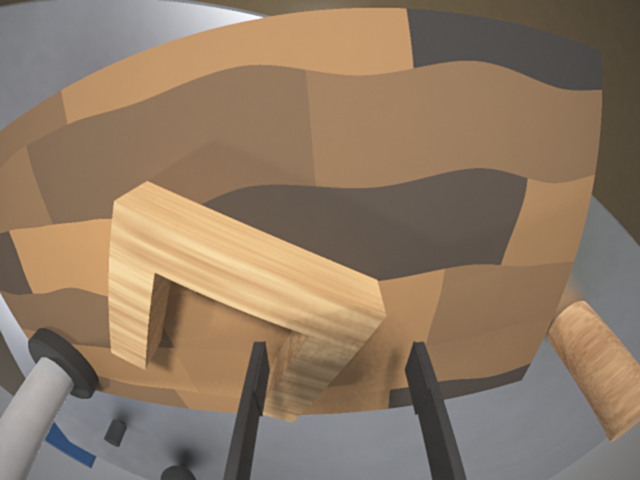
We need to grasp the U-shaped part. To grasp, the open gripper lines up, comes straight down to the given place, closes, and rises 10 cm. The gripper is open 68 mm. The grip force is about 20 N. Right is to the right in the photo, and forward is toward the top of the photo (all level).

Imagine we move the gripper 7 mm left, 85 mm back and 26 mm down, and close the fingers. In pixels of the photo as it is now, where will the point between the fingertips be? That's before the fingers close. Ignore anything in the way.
(323, 404)

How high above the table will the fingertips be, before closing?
12 mm

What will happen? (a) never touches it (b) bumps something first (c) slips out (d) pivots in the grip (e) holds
b

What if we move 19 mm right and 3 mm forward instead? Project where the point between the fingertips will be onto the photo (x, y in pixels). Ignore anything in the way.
(380, 352)

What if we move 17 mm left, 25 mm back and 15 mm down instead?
(306, 366)

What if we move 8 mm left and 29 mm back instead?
(322, 391)

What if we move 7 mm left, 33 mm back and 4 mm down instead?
(323, 389)

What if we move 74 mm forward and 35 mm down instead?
(341, 182)

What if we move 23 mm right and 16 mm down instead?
(382, 333)
